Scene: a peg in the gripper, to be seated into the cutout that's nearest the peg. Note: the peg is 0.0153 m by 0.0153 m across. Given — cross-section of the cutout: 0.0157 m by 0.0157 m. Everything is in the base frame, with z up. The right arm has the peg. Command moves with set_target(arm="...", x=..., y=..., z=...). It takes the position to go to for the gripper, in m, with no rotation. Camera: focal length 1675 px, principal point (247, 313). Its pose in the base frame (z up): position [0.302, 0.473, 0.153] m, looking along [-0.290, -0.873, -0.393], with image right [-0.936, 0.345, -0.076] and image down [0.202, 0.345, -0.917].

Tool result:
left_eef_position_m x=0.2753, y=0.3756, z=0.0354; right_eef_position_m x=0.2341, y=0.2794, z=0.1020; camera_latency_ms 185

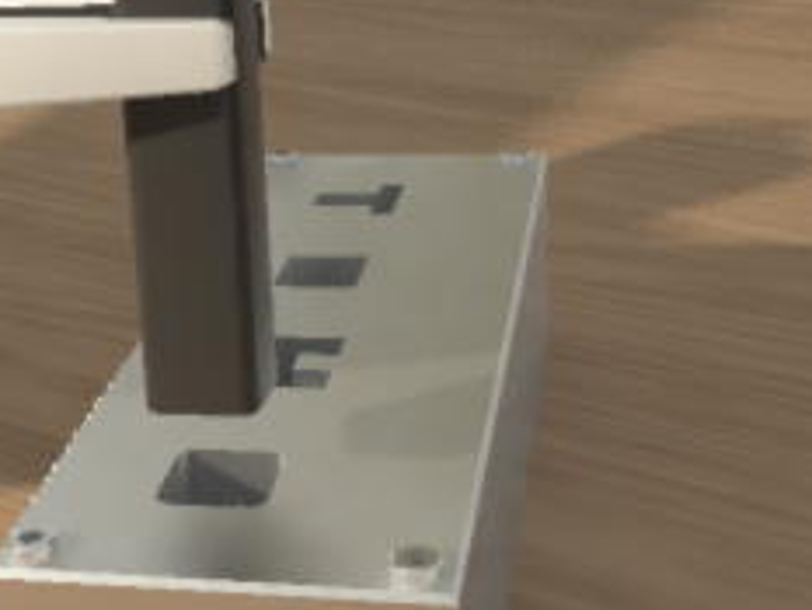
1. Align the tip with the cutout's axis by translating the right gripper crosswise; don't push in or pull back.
set_target(arm="right", x=0.2341, y=0.2795, z=0.1020)
